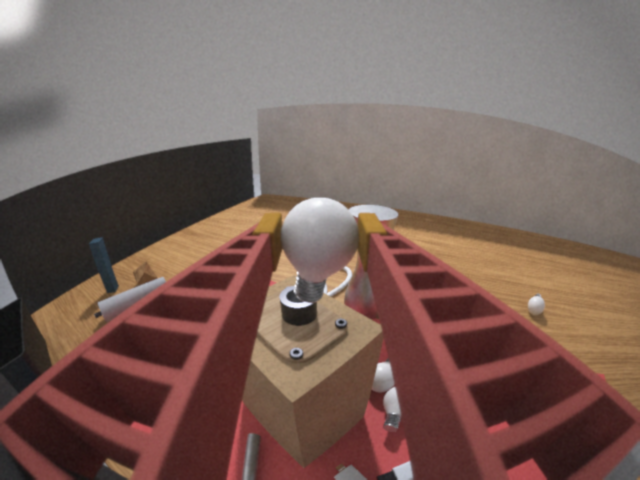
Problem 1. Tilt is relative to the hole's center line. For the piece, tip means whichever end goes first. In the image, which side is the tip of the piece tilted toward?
Left
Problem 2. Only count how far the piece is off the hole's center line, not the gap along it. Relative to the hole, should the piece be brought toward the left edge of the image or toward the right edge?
It should be brought toward the left edge.
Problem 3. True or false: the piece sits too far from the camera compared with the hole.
False
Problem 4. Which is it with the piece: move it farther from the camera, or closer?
Move it farther from the camera, 28 mm.
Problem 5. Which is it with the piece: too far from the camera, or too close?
Too close to the camera, 28 mm.
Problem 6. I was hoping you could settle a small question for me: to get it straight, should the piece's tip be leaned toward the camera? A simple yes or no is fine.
Yes
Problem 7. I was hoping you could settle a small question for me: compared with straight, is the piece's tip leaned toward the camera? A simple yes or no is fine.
No
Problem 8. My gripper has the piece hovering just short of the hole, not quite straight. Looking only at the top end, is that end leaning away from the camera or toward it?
Toward the camera.
